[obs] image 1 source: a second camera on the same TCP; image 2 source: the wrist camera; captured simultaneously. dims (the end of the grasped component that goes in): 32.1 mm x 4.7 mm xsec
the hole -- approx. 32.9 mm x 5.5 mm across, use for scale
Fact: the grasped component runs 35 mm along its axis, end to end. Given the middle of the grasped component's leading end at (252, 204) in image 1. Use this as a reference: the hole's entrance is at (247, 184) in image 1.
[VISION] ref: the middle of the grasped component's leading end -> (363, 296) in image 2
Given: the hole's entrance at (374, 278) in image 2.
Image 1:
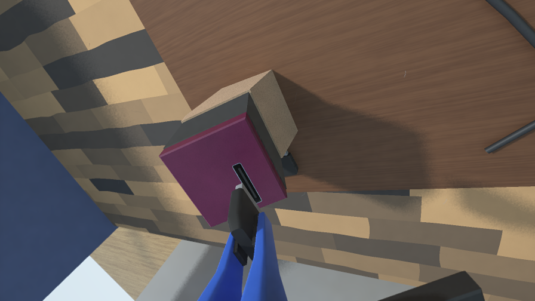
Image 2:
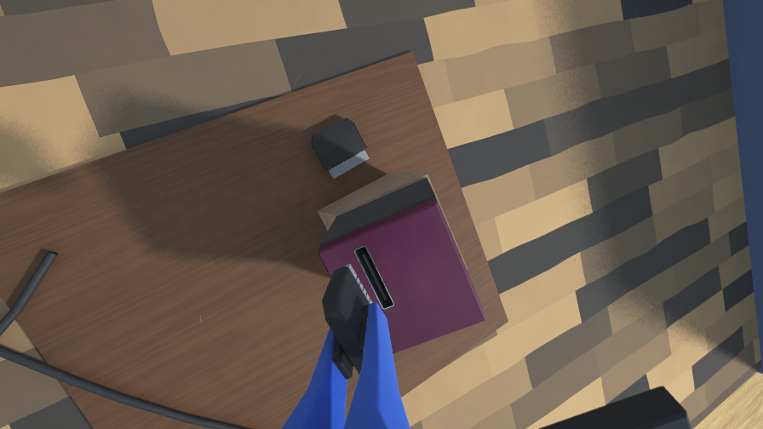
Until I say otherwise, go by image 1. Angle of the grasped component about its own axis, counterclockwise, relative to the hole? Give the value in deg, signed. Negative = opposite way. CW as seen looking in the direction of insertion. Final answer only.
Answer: 3
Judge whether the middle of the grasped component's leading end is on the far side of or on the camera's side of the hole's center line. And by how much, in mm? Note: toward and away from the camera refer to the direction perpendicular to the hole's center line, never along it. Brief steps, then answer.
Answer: Image 1: leading end at (252, 204), hole at (247, 184)
Image 2: leading end at (363, 296), hole at (374, 278)
Let g be the gap along the axis, d the offset away from image 1's camera, and s the offset to the right in image 1
s ≈ 3.6 mm
In image 1 it looks 11.6 mm out along the axis: 0.55 g + 0.83 d - 0.02 s = 11.6
In image 2 it looks 8.2 mm out along the axis: 0.43 g - 0.9 d + 0.06 s = 8.2
Solving: g = 20.1 mm, d = 0.7 mm
So: far side, 0.7 mm
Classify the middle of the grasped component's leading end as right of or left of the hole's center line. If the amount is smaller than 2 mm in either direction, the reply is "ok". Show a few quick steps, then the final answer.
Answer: Leading end at (252, 204), hole at (247, 184)
Gap along the axis ≈ 20.0 mm
Pushed straight in, it lands at (253, 185)
Its miss has a component of 5.4 px right
Scale that way ≈ 1.51 px/mm
Offset = 5.4 / 1.51 = 3.6 mm
So: right
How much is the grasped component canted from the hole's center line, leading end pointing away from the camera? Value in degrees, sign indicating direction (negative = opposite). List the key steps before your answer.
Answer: If it were straight, the grasped component would be seen about 38° from end-on
It's seen about 38° from end-on
Its rear end leans 38 - 38 = 0°
So: 0
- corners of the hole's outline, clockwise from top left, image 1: (232, 166), (240, 162), (261, 200), (254, 203)
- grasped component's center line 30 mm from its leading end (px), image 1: (251, 242)
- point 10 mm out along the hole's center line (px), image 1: (247, 193)
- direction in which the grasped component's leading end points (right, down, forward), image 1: [-0.04, -0.44, 0.90]
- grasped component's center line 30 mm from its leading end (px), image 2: (355, 339)
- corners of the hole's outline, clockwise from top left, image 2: (354, 250), (365, 246), (393, 305), (383, 308)
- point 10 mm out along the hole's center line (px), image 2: (373, 288)
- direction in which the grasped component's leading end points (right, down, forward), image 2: [0.04, -0.27, 0.96]
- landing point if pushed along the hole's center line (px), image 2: (367, 276)
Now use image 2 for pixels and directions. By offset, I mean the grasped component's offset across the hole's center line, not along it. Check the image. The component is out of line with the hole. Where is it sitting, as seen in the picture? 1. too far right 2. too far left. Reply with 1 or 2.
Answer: 2
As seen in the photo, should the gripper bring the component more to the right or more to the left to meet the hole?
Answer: It should bring it more to the right.
